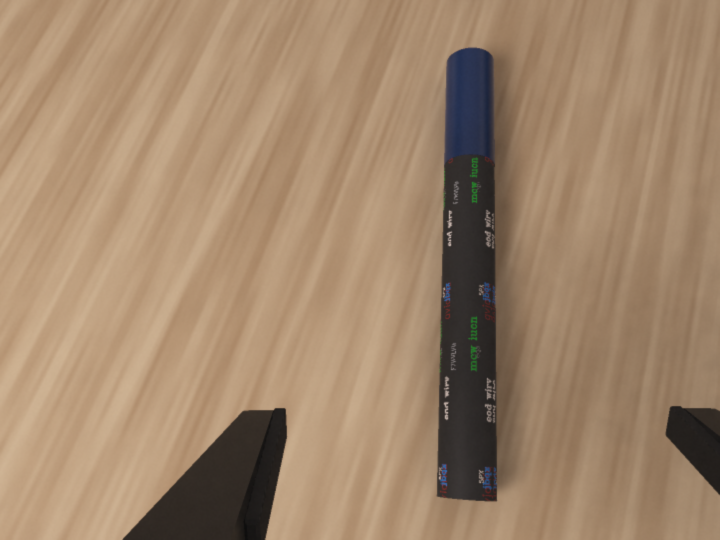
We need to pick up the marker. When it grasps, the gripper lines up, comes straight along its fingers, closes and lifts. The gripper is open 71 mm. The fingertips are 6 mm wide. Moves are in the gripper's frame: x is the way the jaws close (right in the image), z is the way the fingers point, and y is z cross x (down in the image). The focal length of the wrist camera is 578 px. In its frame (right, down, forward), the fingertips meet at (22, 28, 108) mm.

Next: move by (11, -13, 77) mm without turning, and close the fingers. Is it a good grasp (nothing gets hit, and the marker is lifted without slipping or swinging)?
Yes.

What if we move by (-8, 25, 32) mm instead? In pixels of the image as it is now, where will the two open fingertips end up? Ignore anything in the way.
(274, 441) and (555, 440)
